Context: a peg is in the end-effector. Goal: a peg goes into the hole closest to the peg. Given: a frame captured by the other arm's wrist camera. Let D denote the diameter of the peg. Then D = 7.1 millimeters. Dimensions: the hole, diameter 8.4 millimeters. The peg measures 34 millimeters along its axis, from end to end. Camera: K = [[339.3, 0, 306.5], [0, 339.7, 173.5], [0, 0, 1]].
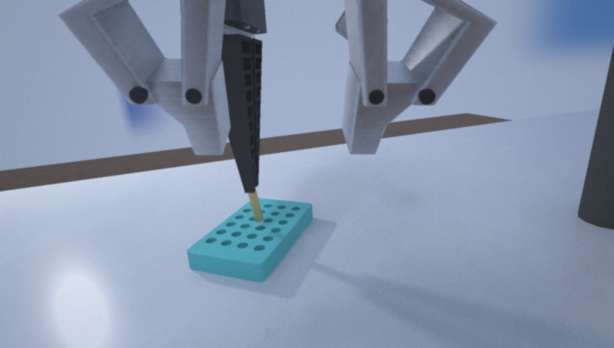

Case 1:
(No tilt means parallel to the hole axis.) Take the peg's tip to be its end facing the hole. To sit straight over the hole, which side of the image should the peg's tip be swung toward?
Left
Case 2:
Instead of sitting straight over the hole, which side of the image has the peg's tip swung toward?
Right
